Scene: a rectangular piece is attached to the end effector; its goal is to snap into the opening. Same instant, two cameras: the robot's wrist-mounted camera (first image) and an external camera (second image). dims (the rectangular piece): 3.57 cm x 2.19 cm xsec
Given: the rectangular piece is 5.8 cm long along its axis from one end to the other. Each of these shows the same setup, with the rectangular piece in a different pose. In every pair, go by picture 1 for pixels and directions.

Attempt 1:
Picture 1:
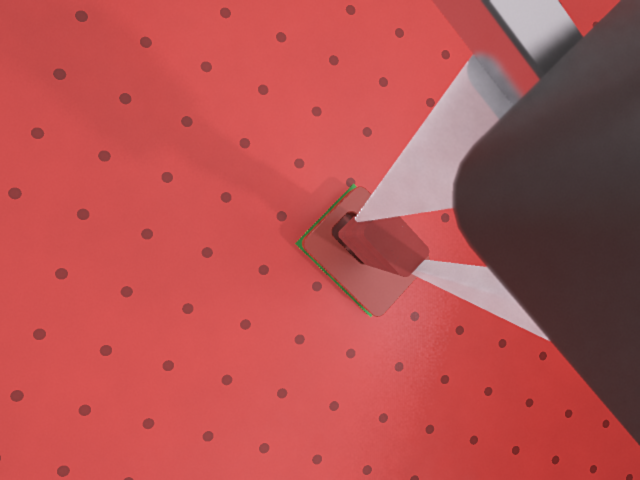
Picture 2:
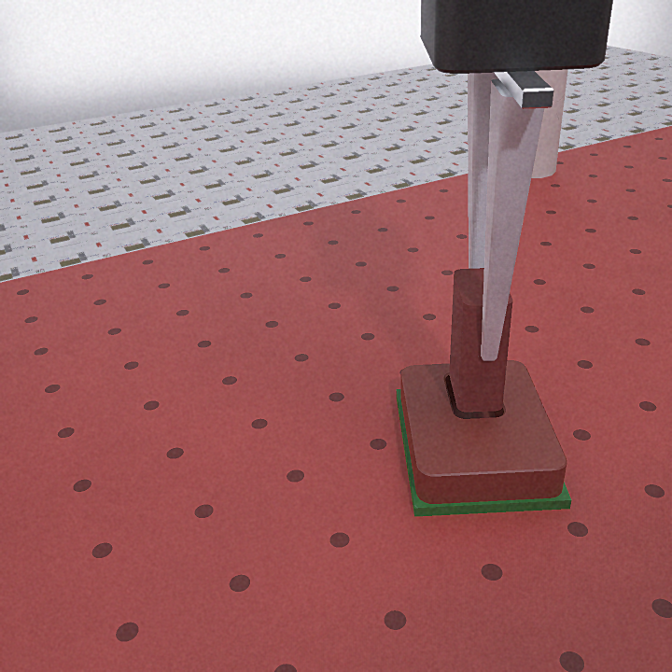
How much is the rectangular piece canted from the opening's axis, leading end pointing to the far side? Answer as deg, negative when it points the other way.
0
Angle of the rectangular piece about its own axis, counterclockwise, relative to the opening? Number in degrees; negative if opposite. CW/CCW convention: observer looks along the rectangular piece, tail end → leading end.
-1
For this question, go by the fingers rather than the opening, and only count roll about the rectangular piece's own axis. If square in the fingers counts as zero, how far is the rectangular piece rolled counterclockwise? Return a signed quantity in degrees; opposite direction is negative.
1
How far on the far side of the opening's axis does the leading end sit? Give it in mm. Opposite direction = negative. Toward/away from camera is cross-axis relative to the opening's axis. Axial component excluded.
2.1
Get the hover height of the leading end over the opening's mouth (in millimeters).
4.8 mm

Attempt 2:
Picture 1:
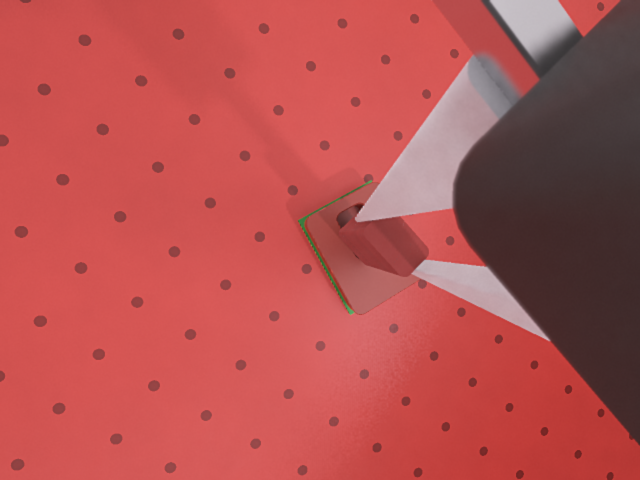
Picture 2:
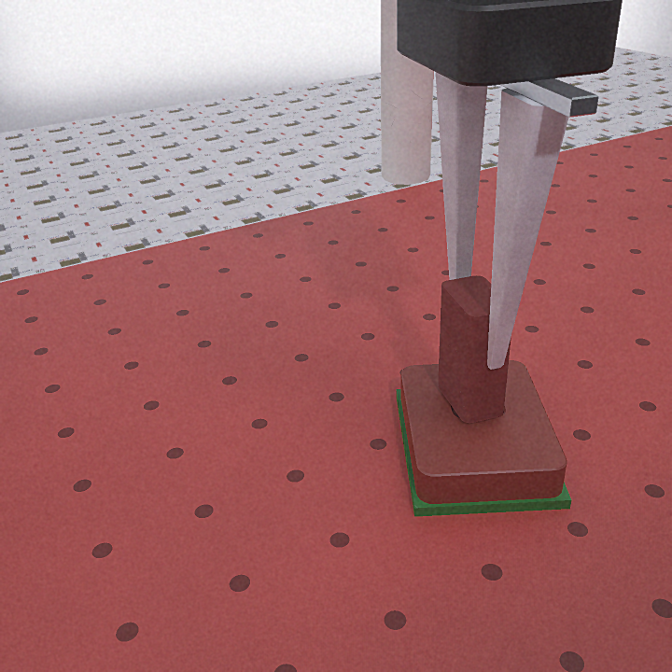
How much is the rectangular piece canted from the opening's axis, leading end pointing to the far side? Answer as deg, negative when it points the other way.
0
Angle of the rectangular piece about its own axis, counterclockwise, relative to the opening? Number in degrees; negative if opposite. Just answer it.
15
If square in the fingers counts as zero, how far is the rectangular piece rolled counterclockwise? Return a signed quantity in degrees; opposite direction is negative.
0
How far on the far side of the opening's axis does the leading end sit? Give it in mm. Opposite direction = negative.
0.3
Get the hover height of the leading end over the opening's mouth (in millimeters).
2.3 mm

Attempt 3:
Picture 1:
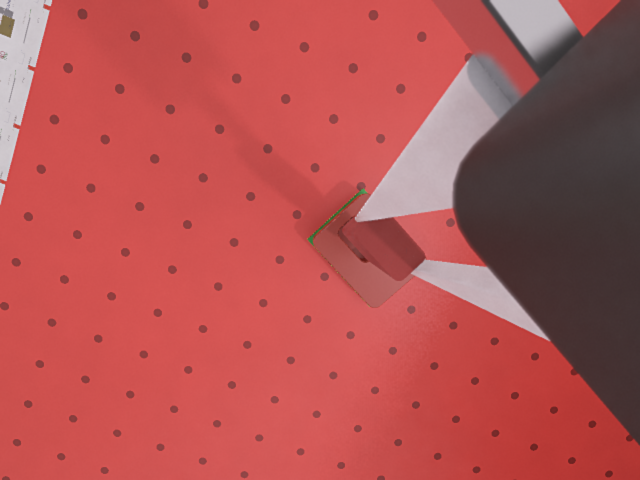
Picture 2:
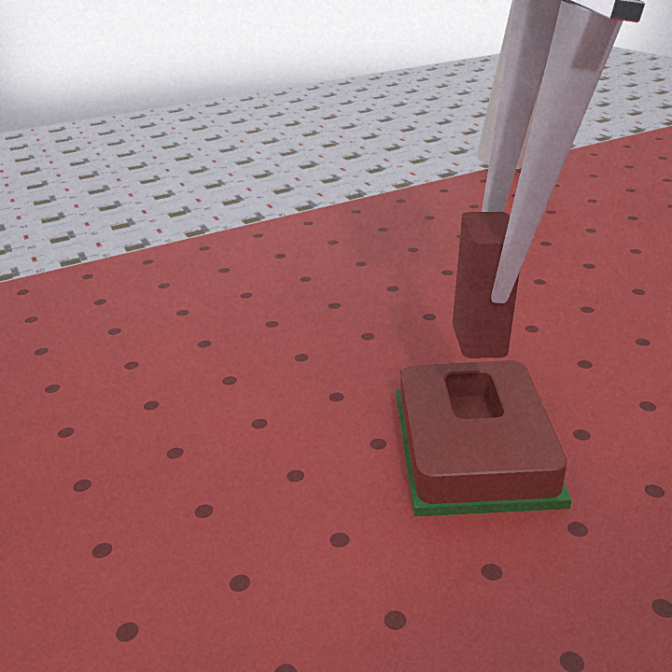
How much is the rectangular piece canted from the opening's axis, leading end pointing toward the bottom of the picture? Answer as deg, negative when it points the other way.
1
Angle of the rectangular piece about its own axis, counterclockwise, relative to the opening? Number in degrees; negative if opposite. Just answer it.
0
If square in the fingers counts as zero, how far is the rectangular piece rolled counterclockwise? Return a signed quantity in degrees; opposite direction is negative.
0
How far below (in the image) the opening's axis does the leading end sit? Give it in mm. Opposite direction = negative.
-5.0
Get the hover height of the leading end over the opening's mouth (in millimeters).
30.0 mm
